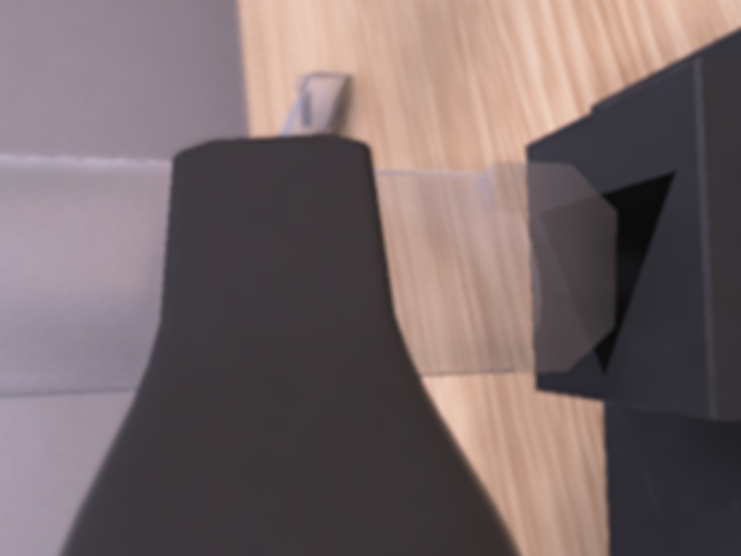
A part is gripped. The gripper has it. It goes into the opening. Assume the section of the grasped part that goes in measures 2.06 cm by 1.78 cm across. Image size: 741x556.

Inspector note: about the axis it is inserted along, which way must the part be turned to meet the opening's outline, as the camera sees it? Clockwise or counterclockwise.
clockwise
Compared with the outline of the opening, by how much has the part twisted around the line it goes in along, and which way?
Anticlockwise, 26.2°.
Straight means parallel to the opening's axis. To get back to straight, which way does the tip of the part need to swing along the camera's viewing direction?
Toward the camera
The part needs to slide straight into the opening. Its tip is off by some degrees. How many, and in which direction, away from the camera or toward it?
10.2 degrees, away from the camera.
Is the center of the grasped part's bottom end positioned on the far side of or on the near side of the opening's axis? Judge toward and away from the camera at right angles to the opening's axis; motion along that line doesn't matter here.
near side
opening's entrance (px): (599, 255)
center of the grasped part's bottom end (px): (589, 269)
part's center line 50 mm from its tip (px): (142, 271)
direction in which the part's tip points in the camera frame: [0.97, -0.02, 0.25]
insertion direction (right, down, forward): [1.00, -0.03, 0.08]
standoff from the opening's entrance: 2.0 mm
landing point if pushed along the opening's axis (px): (605, 268)
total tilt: 10.2 deg
